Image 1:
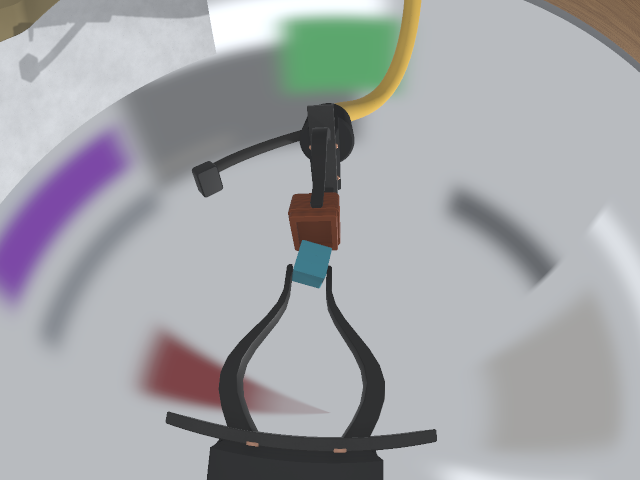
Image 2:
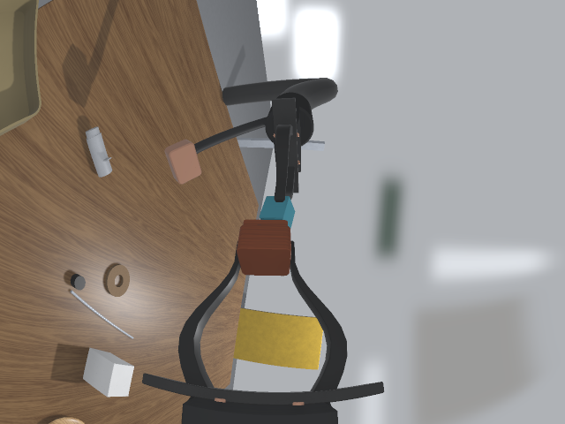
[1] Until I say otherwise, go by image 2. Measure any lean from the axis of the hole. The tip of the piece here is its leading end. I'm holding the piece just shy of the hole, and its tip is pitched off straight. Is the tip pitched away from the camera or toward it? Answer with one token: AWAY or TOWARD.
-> AWAY
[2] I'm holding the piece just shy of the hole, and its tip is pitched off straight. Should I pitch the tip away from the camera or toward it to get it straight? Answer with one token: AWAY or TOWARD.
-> TOWARD
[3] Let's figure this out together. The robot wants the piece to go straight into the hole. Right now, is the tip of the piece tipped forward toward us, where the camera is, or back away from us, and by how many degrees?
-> Back away from us, 12 degrees.
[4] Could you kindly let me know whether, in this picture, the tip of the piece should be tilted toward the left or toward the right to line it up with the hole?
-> The tip should be tilted toward the right.
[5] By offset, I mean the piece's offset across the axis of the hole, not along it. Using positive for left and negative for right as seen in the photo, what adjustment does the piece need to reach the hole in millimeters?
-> +6 mm
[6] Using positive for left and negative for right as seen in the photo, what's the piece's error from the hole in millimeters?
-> -6 mm
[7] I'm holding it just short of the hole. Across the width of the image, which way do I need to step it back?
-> To the left.
